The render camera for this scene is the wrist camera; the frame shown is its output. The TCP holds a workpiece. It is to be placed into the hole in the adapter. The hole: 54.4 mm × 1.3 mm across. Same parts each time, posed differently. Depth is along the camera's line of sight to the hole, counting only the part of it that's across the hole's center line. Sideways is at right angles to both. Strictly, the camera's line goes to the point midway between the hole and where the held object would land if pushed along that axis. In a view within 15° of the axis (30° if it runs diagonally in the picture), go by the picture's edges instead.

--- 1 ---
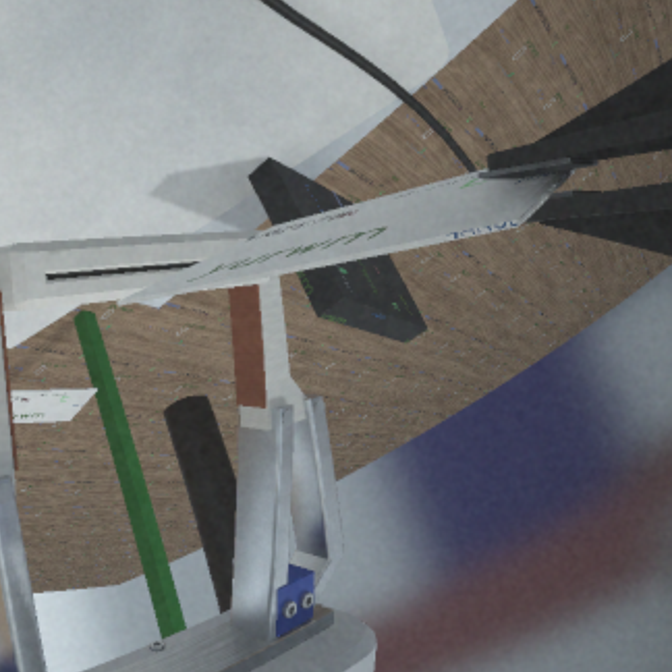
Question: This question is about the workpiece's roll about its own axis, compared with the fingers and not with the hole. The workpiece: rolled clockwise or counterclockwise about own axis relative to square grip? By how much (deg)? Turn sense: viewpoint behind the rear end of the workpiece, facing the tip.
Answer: 15° counterclockwise
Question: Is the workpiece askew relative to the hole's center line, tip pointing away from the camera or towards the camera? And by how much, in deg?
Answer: 0°
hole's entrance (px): (148, 268)
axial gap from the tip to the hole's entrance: 11.1 mm

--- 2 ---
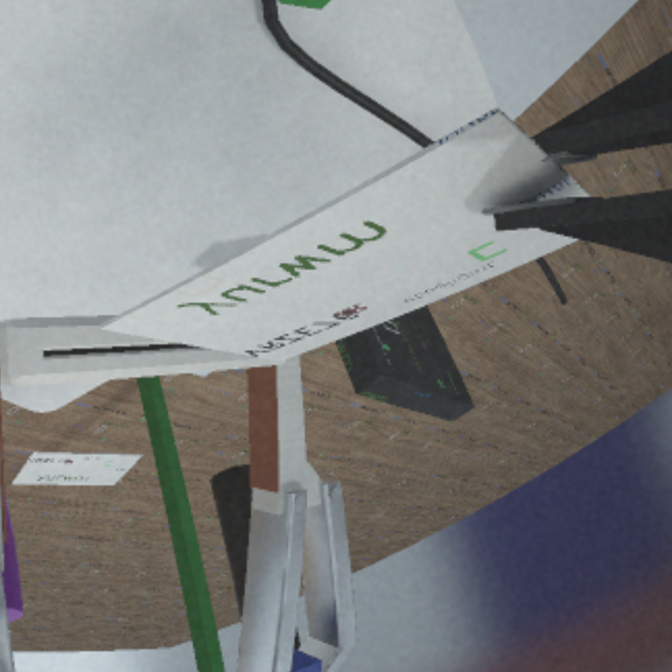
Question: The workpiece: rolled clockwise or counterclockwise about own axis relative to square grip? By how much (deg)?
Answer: 16° clockwise
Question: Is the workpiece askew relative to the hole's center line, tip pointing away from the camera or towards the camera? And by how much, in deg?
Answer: 9° towards
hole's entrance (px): (153, 347)
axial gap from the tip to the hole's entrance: 11.3 mm

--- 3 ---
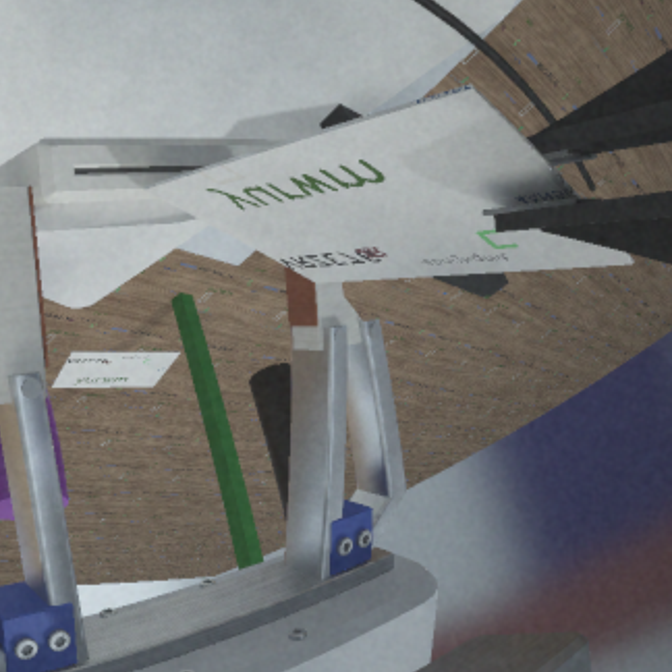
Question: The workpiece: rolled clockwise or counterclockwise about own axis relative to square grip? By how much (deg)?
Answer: 27° clockwise
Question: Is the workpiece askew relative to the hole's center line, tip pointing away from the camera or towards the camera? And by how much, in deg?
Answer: 0°
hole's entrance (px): (182, 168)
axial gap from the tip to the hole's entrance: 2.2 mm

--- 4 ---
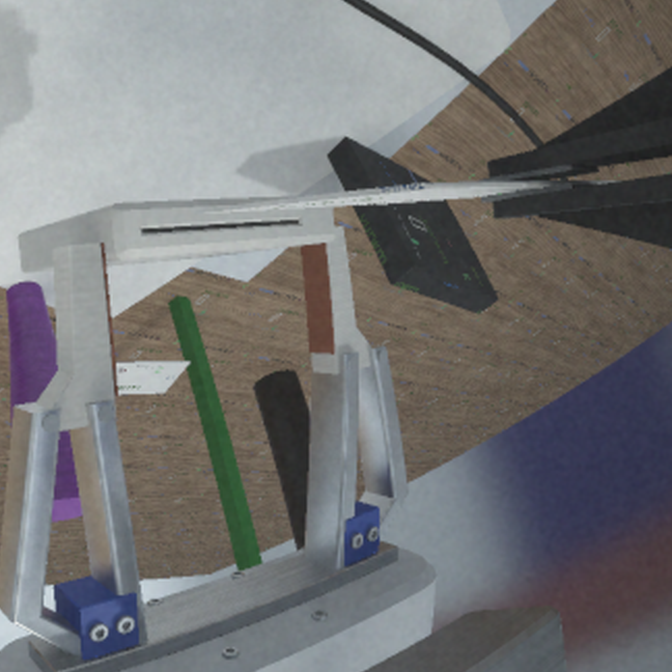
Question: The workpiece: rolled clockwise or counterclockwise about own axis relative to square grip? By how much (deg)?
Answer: 1° clockwise
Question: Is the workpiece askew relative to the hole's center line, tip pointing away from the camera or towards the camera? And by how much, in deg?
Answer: 15° away
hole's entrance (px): (228, 225)
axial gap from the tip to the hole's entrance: 25.9 mm

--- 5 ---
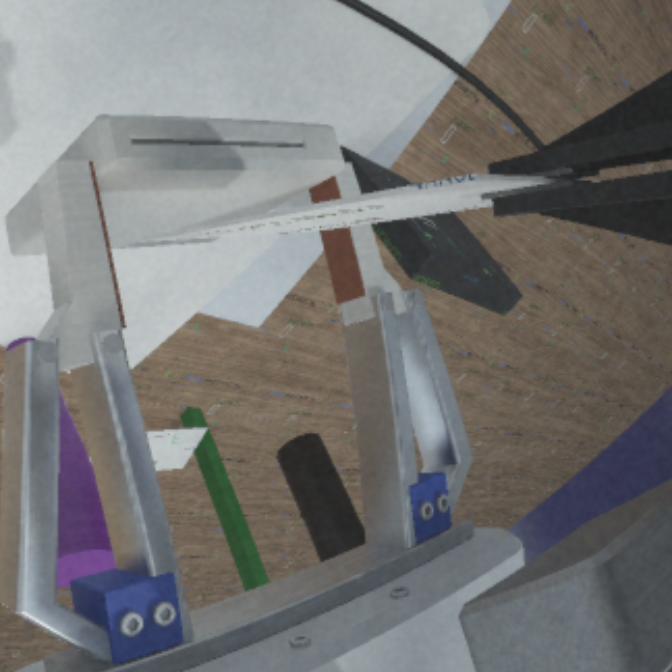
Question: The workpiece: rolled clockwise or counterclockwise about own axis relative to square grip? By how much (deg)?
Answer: 0°
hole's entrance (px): (226, 141)
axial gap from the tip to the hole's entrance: 2.2 mm

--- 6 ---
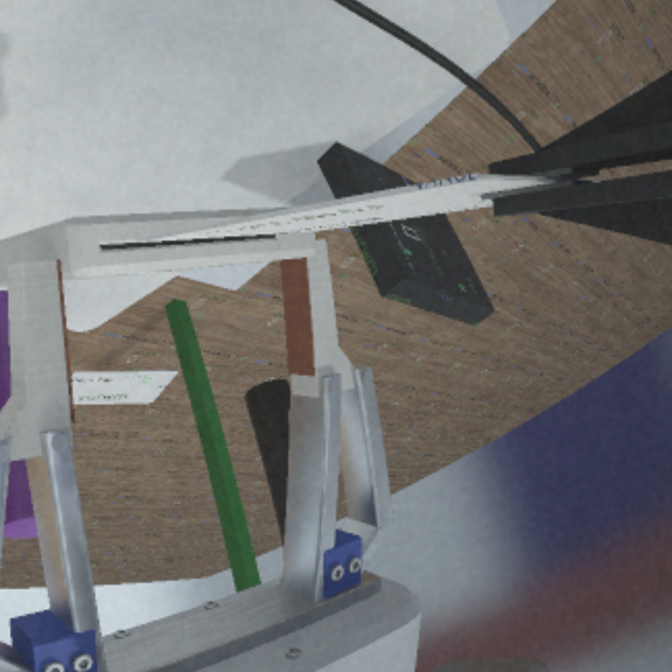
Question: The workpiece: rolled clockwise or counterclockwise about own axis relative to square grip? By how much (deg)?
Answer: 0°
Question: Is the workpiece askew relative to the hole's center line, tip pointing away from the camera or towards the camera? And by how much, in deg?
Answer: 0°
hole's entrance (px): (196, 240)
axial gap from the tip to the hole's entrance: 15.9 mm

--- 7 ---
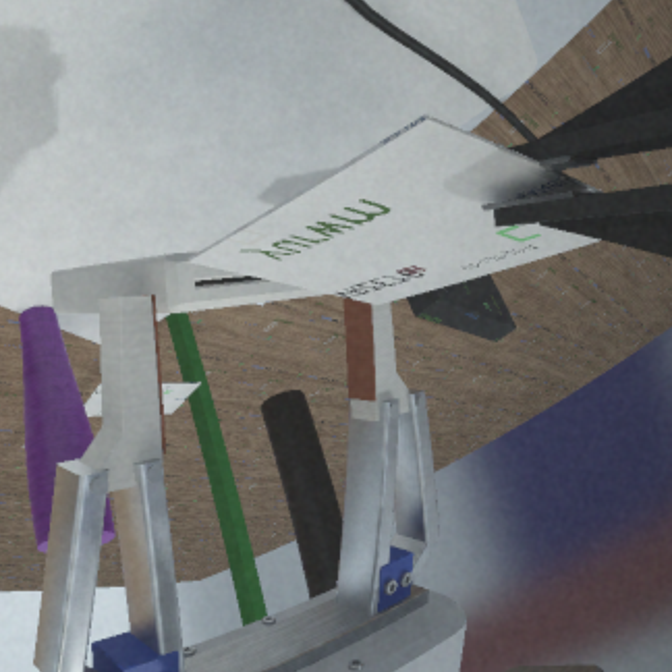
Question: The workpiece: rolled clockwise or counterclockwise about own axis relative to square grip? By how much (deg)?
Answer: 16° clockwise
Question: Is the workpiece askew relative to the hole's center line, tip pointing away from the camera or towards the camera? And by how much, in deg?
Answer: 12° away
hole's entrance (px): (279, 275)
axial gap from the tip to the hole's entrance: 12.6 mm

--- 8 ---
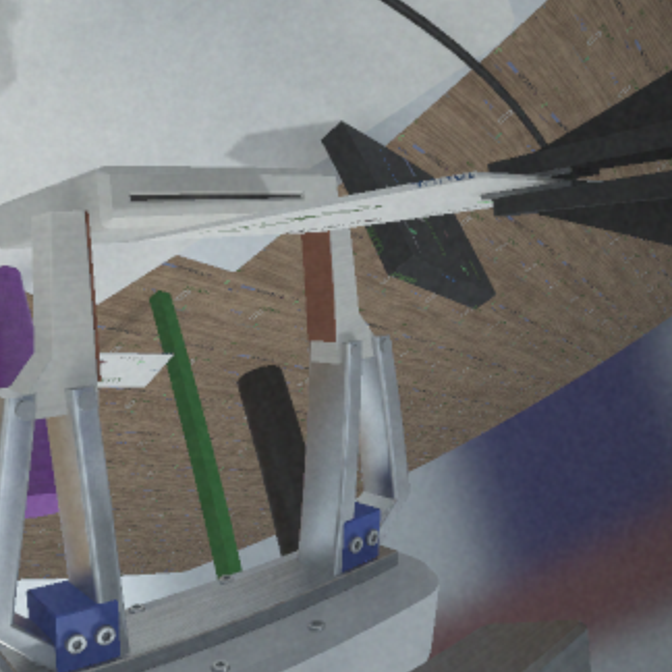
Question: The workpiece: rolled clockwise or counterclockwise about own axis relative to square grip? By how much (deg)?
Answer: 1° clockwise
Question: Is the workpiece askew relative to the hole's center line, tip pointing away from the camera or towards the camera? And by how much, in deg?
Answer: 1° away
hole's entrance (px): (225, 196)
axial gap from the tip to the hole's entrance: 8.2 mm
